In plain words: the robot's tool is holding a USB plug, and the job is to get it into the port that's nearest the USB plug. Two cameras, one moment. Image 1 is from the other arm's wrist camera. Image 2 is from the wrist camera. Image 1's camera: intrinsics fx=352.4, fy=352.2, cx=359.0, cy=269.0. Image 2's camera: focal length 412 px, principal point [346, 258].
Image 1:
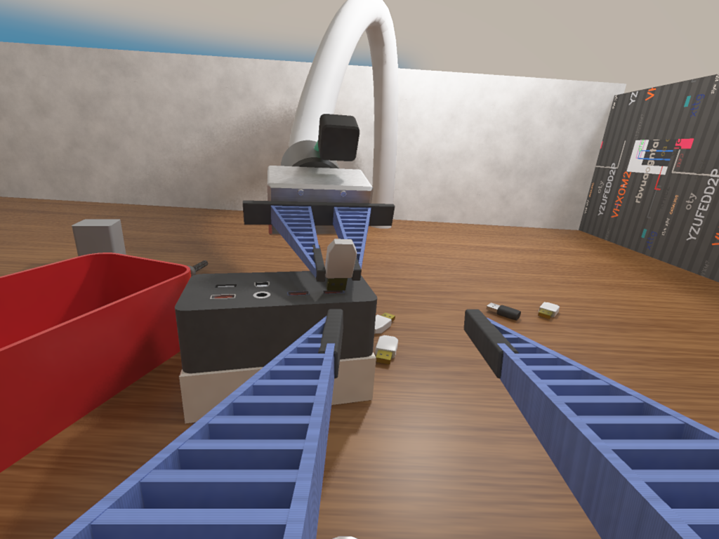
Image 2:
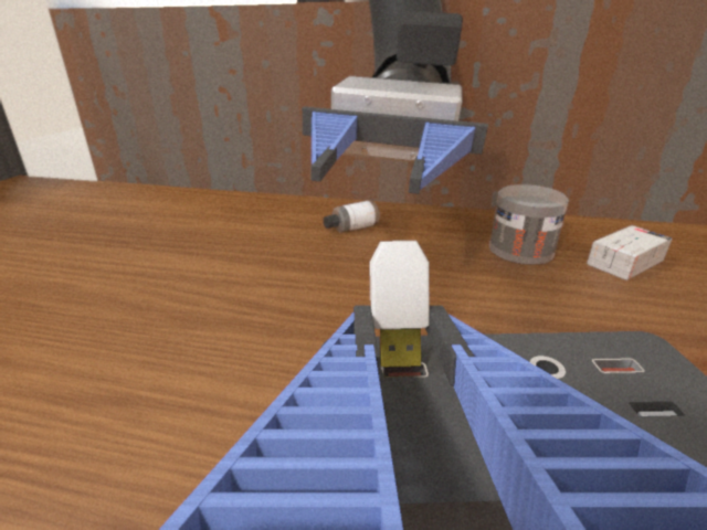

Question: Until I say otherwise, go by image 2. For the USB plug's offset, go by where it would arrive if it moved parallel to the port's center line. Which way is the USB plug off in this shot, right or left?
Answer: It's off to the left.
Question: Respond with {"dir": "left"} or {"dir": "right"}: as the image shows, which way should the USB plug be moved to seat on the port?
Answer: {"dir": "right"}
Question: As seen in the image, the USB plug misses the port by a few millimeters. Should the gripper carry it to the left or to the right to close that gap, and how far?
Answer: To the right, 1.4 mm
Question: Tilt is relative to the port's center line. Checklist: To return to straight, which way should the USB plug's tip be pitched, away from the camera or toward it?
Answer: The tip should be pitched 21° away from the camera.
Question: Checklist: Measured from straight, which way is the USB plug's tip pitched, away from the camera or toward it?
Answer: The tip is pitched 21° toward the camera.
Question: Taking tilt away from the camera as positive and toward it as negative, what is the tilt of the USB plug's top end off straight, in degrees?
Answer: +21°
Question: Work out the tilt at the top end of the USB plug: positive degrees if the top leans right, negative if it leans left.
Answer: -5°
